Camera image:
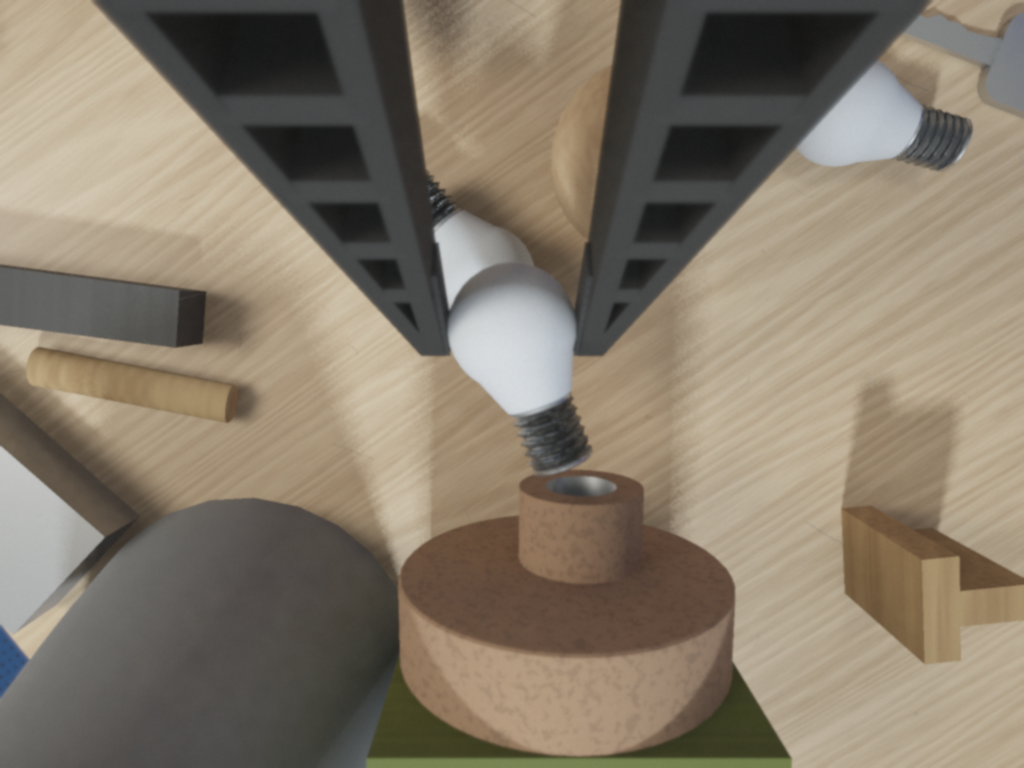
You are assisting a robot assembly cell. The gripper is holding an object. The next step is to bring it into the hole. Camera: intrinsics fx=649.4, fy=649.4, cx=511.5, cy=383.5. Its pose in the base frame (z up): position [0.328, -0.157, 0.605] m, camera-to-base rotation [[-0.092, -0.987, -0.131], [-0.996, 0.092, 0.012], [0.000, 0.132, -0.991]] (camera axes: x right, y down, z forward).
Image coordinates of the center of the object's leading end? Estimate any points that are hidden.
(562, 463)

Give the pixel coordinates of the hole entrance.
(580, 485)

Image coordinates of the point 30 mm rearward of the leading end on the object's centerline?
(503, 304)

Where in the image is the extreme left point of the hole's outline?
(546, 484)

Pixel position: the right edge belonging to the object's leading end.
(593, 452)

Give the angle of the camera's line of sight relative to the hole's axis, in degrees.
73.6°

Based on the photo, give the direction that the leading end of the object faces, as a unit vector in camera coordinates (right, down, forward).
[0.35, 0.93, 0.12]

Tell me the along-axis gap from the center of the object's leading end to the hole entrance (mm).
6.4 mm

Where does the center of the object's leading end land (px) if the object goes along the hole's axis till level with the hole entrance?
(562, 497)

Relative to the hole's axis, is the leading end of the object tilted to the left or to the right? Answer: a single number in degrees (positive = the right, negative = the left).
20.6

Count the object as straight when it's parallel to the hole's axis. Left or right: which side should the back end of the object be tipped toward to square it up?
Right

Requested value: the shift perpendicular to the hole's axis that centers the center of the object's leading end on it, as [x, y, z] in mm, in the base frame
[-0.4, -4.1, -7.5]

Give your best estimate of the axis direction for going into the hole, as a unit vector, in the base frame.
[-1.00, 0.09, 0.00]

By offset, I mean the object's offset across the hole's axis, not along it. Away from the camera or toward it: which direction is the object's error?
Toward the camera.

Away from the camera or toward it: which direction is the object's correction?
Away from the camera.

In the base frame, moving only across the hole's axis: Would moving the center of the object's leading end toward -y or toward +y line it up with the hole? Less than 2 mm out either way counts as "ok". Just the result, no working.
-y

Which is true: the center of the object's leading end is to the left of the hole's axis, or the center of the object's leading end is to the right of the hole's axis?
Left

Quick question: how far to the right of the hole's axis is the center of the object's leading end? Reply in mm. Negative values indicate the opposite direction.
-3.3

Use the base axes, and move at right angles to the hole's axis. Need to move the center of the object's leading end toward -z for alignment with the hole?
Yes
